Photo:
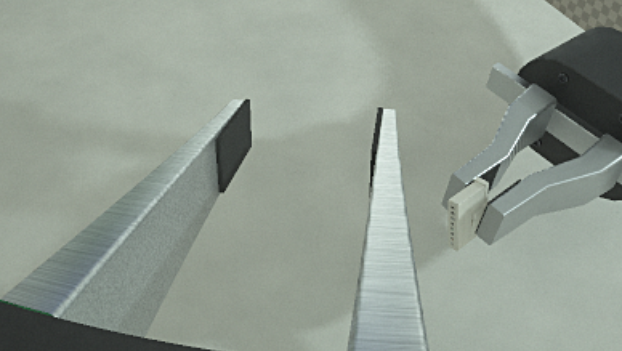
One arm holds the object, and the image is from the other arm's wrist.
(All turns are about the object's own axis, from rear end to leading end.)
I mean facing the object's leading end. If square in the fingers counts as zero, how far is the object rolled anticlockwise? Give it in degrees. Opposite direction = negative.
+15
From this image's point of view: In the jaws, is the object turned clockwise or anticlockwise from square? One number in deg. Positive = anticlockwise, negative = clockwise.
+15
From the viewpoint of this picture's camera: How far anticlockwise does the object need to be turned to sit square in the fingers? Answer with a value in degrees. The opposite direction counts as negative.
-15
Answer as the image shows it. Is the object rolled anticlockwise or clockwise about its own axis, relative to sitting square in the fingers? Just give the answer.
Anticlockwise
